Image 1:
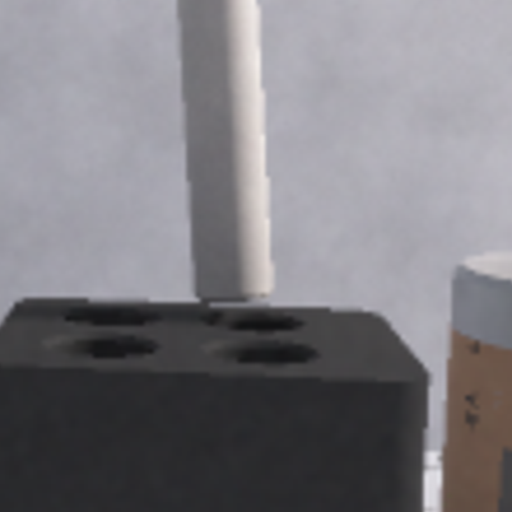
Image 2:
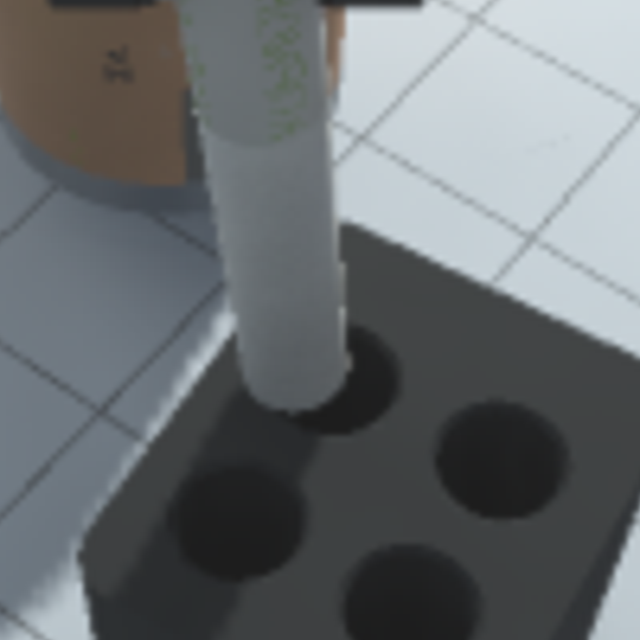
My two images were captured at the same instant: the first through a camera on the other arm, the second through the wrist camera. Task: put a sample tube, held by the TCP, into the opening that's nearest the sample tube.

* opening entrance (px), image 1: [251, 321]
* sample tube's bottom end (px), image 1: [233, 297]
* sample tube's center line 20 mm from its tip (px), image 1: [226, 176]
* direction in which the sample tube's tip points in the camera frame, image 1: [0.06, 1.00, 0.05]
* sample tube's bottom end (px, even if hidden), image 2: [295, 368]
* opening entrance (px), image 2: [334, 378]
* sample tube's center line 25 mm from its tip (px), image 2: [281, 257]
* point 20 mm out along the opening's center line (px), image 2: [341, 284]
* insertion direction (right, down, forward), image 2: [0.00, 0.51, 0.86]
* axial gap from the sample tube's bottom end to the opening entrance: 3 mm
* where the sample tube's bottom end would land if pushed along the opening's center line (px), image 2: [294, 381]
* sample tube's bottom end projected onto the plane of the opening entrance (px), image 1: [232, 315]

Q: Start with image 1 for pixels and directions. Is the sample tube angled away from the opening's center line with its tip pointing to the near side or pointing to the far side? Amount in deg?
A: near side, 2 degrees

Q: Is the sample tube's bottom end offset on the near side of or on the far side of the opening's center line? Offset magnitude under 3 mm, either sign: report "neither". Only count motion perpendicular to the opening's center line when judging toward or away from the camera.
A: far side

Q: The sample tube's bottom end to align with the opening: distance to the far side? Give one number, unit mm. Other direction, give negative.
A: -4

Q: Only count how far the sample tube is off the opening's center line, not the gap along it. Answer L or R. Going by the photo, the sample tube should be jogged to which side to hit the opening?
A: R

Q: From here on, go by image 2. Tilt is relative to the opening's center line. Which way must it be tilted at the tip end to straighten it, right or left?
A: left

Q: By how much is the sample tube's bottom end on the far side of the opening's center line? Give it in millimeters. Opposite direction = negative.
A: -1
